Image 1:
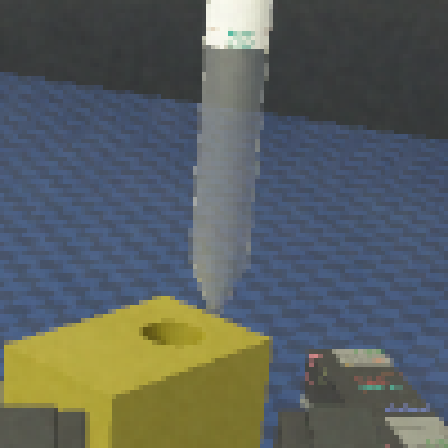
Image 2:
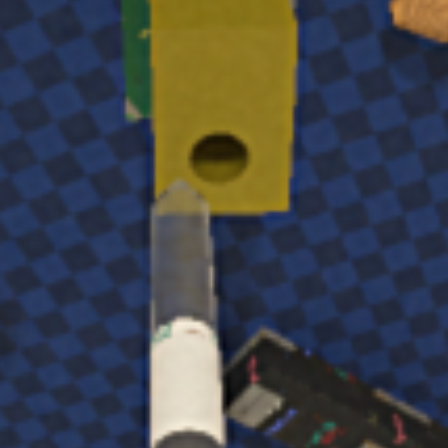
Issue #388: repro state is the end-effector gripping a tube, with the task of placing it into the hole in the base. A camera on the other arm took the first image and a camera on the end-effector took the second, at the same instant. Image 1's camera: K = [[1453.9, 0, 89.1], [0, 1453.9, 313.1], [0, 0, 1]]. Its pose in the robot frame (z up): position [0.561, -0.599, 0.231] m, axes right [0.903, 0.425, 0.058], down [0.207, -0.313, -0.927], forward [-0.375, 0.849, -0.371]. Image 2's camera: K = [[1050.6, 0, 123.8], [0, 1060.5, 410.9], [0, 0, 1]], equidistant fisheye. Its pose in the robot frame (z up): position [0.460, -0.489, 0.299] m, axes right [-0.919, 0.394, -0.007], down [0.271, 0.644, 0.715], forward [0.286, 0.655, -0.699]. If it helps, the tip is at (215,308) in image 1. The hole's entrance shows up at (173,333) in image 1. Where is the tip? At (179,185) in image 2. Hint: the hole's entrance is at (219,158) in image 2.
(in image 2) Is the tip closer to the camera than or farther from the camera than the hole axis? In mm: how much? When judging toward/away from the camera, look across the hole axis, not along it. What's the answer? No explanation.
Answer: 1 mm farther

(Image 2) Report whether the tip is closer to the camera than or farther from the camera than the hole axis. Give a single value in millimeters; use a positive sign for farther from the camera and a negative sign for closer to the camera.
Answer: 1

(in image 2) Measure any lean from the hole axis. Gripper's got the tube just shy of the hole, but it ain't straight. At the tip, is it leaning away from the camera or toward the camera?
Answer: Away

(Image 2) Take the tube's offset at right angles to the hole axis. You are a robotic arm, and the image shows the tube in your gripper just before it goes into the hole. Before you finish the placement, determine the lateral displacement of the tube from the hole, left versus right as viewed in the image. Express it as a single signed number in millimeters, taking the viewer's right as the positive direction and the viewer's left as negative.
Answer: -7 mm

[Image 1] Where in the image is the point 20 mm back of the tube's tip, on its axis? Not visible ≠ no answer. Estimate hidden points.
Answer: (224,190)

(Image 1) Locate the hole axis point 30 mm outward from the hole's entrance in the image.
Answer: (188,156)

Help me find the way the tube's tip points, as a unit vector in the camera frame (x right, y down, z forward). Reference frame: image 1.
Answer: [-0.04, 0.91, 0.41]

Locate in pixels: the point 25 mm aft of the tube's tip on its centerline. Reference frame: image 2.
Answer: (182,270)

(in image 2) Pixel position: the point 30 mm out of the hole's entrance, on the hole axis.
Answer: (231,262)

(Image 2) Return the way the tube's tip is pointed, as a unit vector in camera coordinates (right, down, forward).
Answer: [0.02, -0.68, 0.73]

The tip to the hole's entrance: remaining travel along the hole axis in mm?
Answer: 6 mm

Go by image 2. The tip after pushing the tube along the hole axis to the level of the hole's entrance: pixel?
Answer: (178,165)

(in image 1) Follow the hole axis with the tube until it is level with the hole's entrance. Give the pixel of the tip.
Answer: (211,345)

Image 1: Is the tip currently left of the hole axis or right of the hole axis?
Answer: right

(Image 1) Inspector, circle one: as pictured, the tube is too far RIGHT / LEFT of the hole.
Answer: Right

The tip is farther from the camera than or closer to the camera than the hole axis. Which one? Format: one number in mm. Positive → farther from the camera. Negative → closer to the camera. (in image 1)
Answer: -4

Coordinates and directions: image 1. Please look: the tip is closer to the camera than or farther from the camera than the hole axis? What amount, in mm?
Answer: 4 mm closer
